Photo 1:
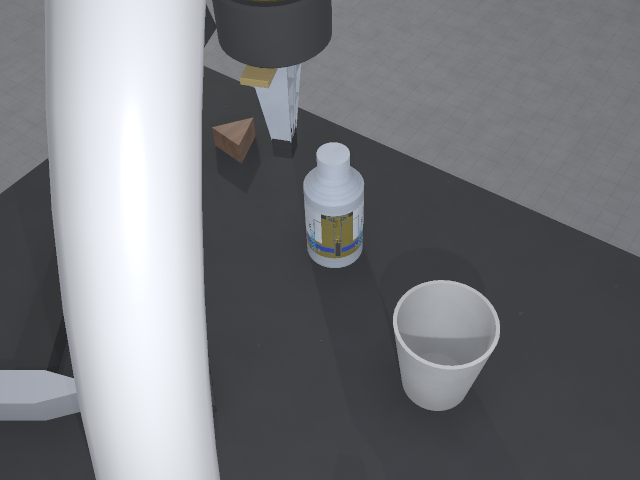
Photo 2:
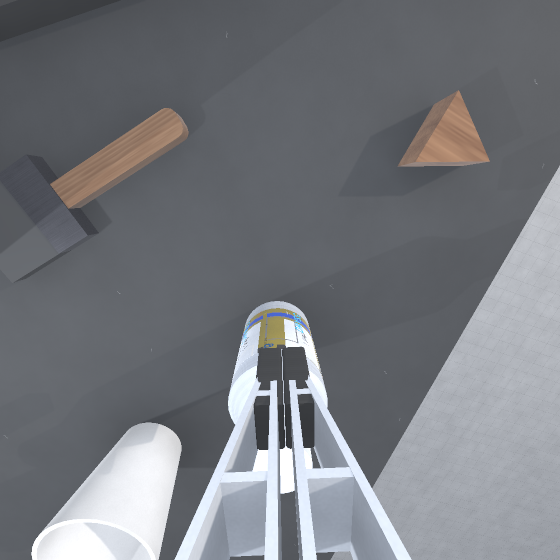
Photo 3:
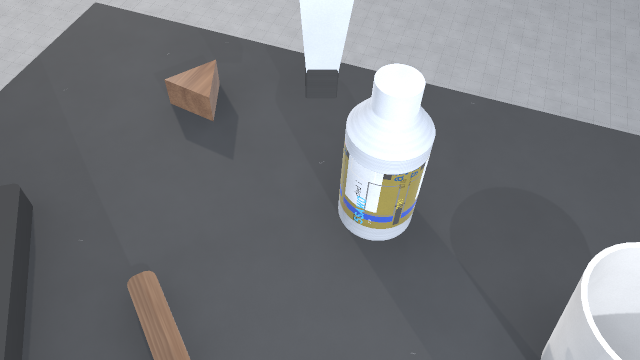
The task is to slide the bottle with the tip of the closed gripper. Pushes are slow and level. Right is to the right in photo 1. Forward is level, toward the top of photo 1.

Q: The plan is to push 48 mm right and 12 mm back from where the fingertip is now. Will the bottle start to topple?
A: Yes.
